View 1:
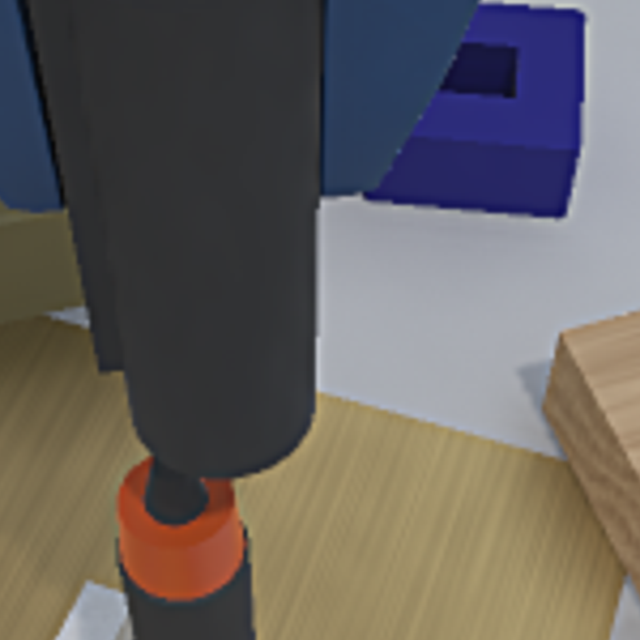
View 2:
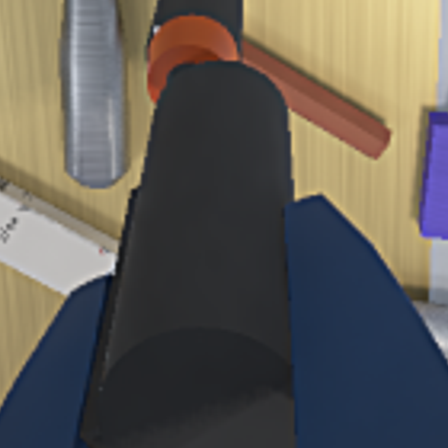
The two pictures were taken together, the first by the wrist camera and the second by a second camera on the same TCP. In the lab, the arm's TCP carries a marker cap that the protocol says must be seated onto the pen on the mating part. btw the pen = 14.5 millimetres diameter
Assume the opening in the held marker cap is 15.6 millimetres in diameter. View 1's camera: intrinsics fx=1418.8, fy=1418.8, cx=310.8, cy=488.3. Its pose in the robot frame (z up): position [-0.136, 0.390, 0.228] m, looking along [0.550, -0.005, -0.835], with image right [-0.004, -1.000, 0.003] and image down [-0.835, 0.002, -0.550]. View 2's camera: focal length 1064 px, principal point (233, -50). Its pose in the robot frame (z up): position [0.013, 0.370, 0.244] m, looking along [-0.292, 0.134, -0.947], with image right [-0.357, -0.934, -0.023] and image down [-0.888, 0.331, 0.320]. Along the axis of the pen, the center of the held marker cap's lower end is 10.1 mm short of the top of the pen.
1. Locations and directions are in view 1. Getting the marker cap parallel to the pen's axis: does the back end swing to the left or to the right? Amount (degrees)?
0°
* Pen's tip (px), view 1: (171, 464)
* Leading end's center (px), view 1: (223, 404)
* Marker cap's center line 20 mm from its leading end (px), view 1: (213, 270)
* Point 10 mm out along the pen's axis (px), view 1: (163, 408)
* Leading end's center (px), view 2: (221, 121)
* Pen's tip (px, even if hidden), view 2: (186, 103)
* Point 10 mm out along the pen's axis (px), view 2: (181, 137)
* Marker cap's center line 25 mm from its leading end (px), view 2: (214, 223)
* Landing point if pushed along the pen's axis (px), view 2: (223, 88)
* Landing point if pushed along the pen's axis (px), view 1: (227, 461)
